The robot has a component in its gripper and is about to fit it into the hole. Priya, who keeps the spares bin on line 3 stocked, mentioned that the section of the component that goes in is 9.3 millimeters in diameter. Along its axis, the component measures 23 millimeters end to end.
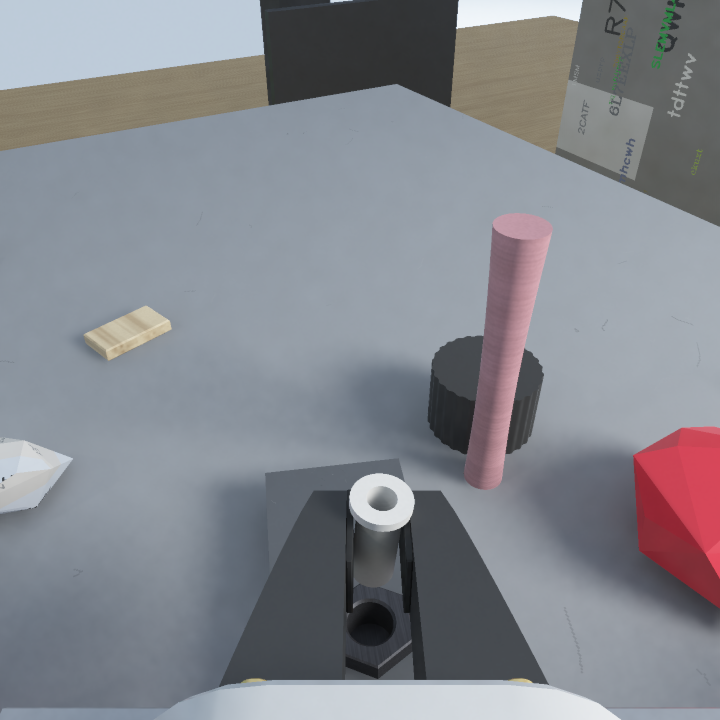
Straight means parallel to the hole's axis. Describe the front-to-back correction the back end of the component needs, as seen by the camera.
Leaning away from the camera
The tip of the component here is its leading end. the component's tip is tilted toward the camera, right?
no
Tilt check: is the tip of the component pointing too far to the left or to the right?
left
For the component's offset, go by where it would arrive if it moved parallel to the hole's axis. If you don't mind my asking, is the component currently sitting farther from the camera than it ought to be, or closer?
closer
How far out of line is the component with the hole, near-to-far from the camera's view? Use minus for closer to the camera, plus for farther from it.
-0.9 mm
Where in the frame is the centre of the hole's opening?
(370, 621)
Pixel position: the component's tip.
(372, 568)
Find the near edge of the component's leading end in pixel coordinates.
(371, 587)
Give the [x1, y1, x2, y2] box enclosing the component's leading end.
[350, 549, 393, 587]
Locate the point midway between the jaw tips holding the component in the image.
(376, 515)
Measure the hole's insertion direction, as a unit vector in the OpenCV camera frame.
[0.00, 0.79, 0.61]
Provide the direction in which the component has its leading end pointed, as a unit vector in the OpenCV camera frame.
[-0.07, 0.77, 0.63]
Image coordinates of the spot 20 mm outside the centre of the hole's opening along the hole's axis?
(370, 570)
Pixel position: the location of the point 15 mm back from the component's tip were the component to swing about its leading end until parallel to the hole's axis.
(372, 523)
